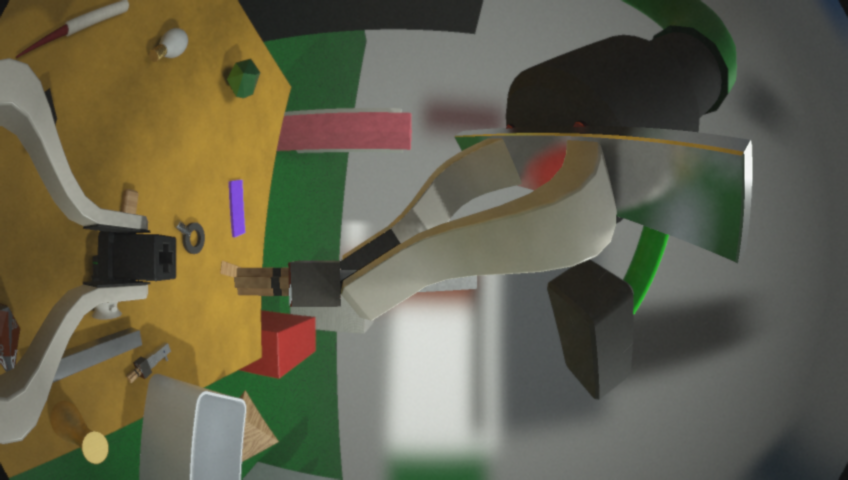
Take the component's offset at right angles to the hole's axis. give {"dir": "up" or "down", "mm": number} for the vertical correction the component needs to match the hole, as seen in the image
{"dir": "up", "mm": 5.9}

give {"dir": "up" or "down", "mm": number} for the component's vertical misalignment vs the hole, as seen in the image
{"dir": "down", "mm": 5.9}

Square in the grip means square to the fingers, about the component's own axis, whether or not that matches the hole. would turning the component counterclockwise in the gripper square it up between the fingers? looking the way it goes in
yes

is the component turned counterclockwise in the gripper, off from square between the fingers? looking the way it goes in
no

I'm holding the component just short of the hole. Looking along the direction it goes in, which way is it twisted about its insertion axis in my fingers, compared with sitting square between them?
Clockwise

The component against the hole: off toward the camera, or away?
away

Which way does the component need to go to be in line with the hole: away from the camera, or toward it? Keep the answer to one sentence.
It needs to go toward the camera.

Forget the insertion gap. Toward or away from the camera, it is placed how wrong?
Too far away from the camera
